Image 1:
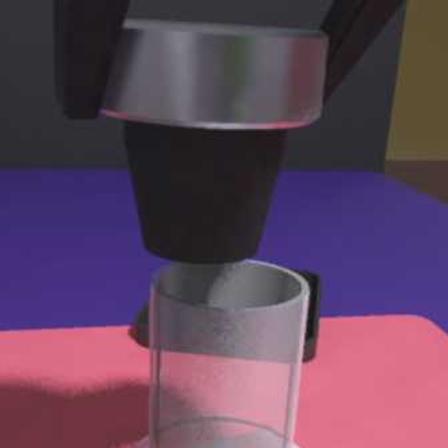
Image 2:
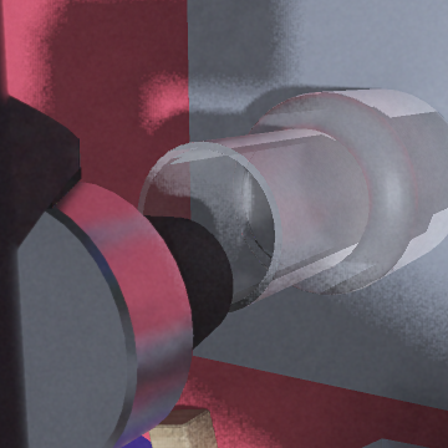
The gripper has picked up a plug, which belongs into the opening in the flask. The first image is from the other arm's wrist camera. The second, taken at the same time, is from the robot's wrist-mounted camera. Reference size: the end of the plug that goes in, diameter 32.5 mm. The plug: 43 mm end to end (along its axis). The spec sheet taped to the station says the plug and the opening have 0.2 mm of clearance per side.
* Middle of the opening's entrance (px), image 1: (229, 282)
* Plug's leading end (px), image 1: (200, 246)
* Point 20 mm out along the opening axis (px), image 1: (234, 193)
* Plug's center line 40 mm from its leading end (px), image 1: (208, 44)
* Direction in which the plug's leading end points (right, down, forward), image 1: [-0.06, 0.90, 0.43]
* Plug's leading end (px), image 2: (181, 277)
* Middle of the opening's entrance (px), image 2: (205, 229)
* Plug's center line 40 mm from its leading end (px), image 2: (34, 331)
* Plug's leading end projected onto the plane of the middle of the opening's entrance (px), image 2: (207, 268)
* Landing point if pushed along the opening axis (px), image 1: (199, 287)
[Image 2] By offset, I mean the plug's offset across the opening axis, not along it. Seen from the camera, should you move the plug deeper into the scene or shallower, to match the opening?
Shallower
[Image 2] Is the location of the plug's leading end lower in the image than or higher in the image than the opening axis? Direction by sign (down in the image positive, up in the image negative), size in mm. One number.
+7.9
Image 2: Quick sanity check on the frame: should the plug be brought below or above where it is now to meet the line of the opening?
Above
